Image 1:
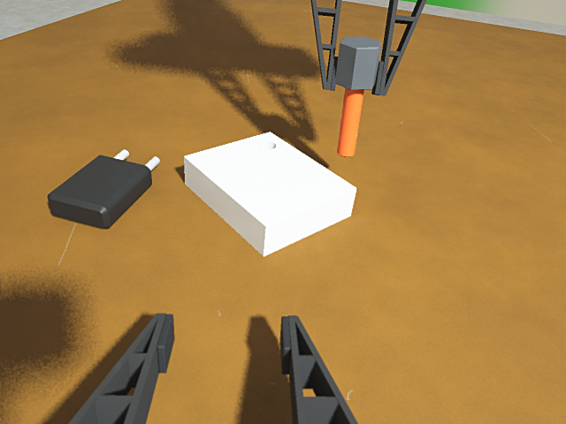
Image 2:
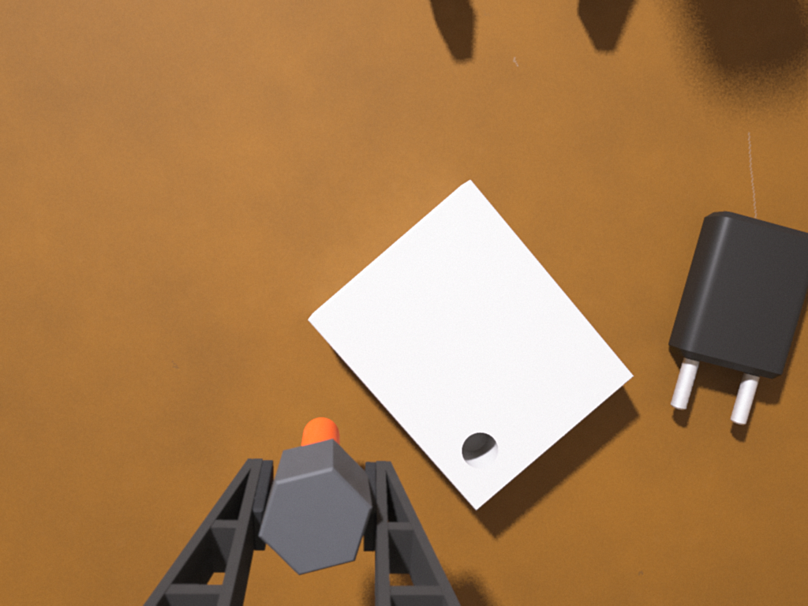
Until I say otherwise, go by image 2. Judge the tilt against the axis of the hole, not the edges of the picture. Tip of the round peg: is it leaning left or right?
Left.
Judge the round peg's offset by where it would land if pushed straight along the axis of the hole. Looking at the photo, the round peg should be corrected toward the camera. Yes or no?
No
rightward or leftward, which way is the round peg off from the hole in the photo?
leftward
